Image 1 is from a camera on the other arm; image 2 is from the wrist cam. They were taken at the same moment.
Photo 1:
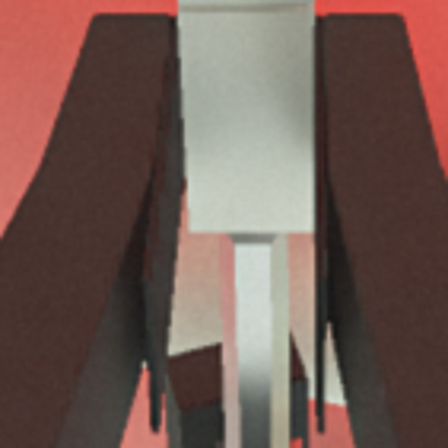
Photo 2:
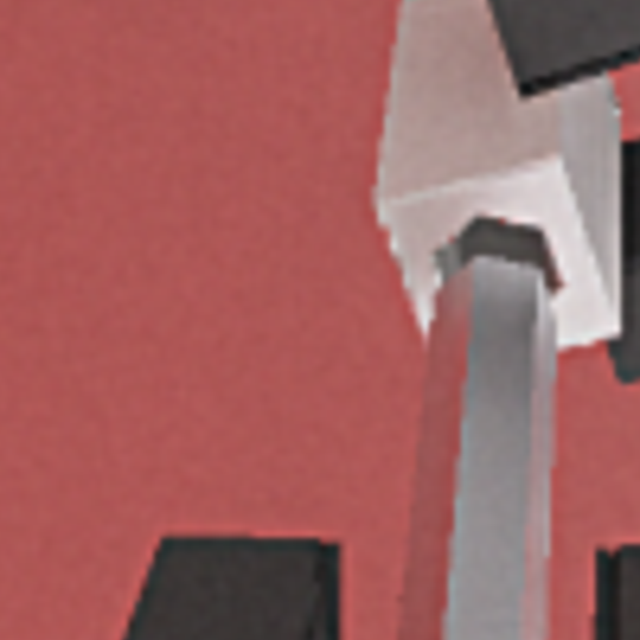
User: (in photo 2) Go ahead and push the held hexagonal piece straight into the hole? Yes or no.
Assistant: Yes. It's lined up and straight, so push it straight in.
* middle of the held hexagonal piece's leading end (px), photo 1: [253, 221]
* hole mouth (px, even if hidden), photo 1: [252, 192]
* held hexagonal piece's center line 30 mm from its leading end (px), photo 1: [256, 398]
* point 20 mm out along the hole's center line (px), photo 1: [255, 317]
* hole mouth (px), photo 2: [497, 272]
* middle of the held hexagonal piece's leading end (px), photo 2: [495, 308]
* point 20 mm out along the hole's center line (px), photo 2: [486, 445]
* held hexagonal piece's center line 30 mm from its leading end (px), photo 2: [475, 589]
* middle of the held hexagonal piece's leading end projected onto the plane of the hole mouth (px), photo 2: [497, 272]
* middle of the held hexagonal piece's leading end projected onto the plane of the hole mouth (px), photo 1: [252, 192]
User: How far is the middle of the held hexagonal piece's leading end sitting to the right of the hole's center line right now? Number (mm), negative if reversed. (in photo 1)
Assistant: 0
